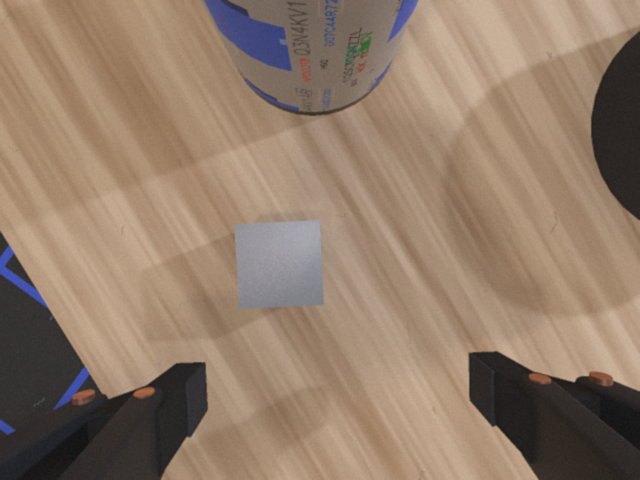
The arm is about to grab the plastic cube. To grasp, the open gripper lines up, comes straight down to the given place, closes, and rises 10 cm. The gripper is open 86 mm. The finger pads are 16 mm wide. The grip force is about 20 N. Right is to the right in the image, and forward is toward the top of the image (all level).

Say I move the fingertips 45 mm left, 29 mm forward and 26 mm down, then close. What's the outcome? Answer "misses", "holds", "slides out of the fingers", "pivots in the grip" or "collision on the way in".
holds

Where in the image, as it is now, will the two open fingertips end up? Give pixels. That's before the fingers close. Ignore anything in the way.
(118, 284) and (329, 276)

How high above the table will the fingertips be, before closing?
12 mm

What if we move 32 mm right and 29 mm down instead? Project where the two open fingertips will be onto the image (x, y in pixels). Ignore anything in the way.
(308, 351) and (513, 344)
